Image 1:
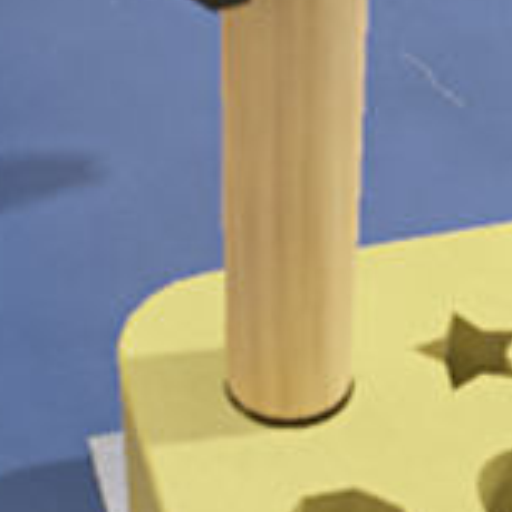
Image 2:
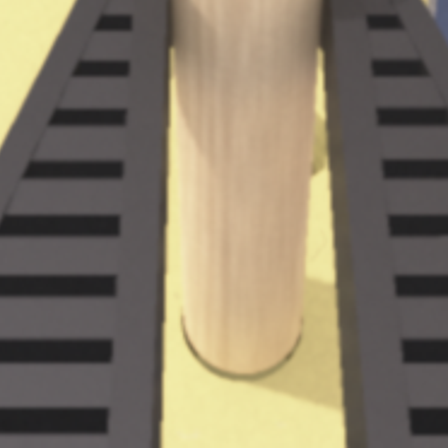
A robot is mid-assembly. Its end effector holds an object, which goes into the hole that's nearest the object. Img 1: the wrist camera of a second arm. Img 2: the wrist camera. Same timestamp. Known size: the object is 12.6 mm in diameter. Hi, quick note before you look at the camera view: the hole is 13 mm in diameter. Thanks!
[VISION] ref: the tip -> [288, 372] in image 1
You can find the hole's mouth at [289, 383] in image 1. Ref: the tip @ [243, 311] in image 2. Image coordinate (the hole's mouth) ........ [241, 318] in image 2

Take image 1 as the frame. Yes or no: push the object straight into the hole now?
Yes. It's lined up and straight, so guide it straight in.
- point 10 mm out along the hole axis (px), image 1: [290, 310]
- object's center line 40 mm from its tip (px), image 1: [292, 47]
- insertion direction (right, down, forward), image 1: [0.02, 0.73, 0.68]
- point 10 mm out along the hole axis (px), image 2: [242, 271]
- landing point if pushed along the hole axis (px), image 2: [243, 318]
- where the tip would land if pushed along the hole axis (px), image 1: [288, 383]

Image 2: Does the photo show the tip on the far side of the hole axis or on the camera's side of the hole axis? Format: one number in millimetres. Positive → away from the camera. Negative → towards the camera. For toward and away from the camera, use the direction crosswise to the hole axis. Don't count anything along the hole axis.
0.0

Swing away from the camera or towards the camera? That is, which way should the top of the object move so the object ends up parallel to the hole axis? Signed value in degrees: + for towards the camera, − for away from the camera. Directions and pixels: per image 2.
-0.2
